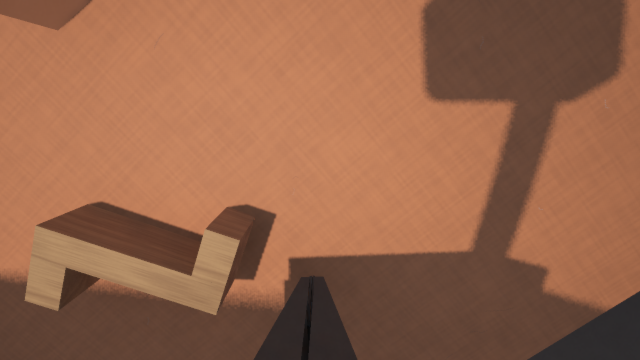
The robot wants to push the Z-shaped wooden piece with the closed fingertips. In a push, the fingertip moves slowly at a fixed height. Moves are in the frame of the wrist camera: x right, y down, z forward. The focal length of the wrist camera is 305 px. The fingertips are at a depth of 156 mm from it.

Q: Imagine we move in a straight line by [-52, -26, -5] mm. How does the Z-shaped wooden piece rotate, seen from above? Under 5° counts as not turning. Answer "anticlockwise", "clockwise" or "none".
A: anticlockwise
